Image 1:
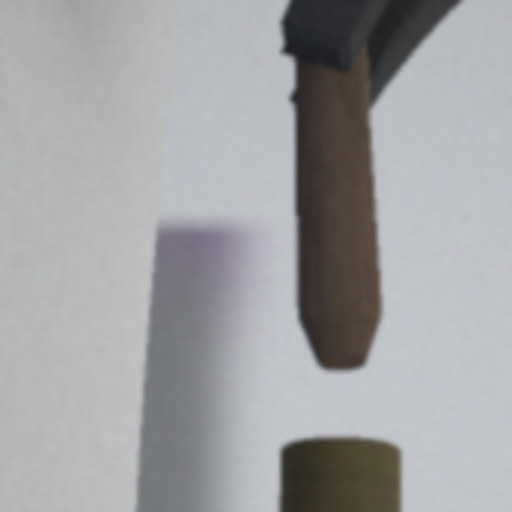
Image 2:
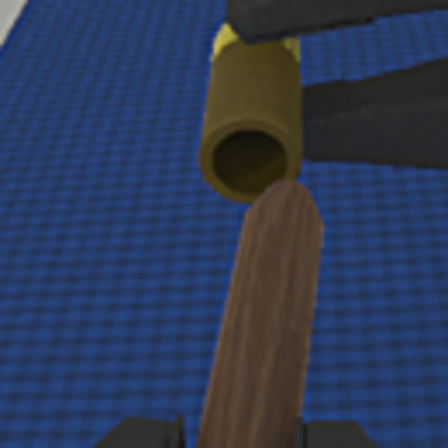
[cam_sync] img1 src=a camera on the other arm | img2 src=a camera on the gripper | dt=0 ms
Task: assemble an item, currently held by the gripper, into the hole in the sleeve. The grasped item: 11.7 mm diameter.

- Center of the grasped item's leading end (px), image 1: (341, 362)
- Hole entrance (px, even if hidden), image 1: (340, 448)
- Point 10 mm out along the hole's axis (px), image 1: (341, 378)
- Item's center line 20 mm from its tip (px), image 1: (336, 234)
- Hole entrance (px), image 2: (249, 162)
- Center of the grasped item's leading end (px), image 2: (288, 197)
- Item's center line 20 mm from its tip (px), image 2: (273, 285)
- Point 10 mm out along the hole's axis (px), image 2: (247, 197)
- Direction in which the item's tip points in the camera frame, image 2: [0.11, -0.58, 0.81]
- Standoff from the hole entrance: 10.5 mm
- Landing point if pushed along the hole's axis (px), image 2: (288, 161)
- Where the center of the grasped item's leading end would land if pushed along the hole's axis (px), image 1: (340, 439)

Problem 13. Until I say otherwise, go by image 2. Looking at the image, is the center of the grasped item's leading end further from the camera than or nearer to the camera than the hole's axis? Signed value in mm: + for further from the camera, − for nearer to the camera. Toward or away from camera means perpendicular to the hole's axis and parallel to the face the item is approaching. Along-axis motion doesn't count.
-0.4

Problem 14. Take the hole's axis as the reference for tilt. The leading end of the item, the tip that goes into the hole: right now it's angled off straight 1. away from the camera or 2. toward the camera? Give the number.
2

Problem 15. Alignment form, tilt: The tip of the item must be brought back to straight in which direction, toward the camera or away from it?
The tip must be brought back 3.3° away from the camera.

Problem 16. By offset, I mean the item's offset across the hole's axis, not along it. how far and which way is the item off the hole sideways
6.1 mm right

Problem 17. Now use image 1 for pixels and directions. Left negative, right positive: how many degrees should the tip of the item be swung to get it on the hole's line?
-2.9°

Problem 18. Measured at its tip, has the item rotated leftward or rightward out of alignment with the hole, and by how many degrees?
Rightward, 2.9°
